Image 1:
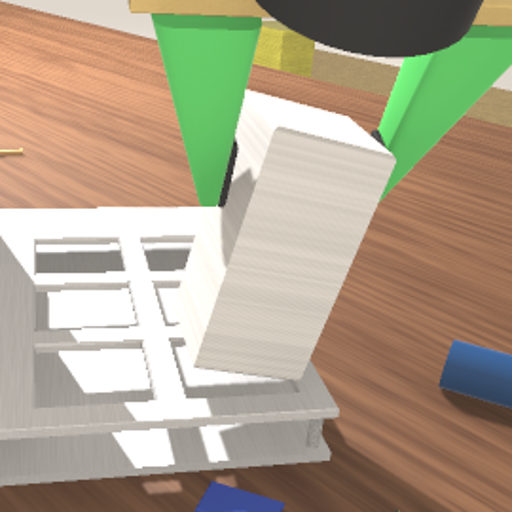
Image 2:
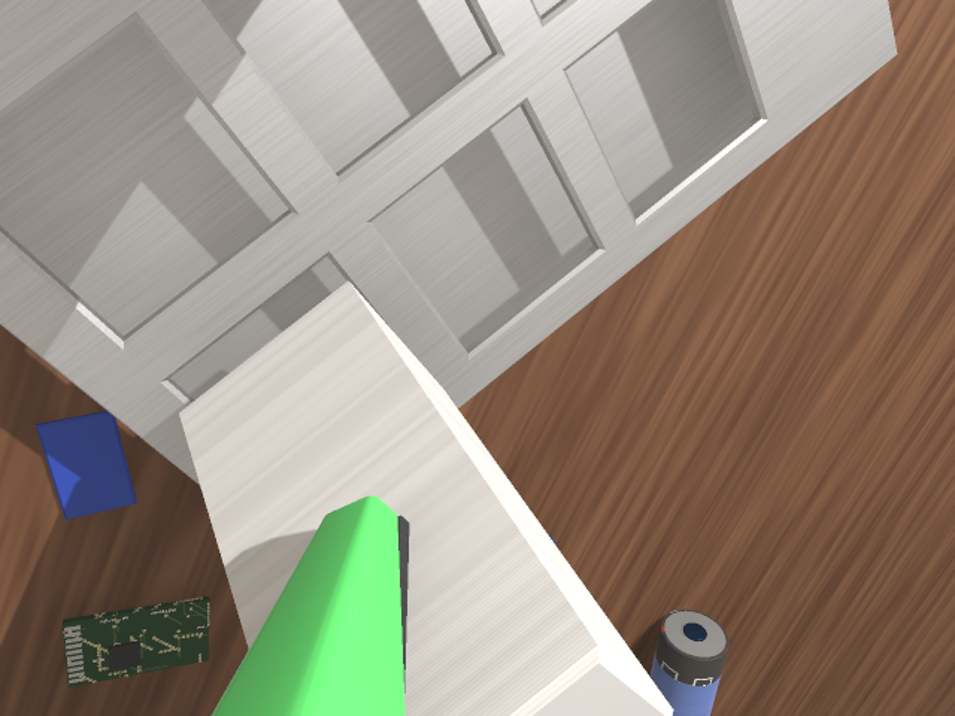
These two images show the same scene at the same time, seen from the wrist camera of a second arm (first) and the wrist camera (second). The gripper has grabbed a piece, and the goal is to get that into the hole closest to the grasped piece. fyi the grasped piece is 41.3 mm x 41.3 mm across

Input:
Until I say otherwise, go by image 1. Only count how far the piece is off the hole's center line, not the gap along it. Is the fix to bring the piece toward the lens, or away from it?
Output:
Toward the lens, 1.2 mm.
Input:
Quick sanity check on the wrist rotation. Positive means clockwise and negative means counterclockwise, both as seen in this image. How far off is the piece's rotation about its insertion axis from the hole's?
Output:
-1.5°
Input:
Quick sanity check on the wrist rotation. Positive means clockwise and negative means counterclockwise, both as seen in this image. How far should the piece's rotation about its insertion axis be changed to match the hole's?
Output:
1.5°
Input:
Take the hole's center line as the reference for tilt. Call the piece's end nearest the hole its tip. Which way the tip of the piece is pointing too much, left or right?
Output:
It points too much to the left.
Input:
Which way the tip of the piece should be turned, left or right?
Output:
It should be turned to the right.
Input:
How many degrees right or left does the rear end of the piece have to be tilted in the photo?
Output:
13.2° left.
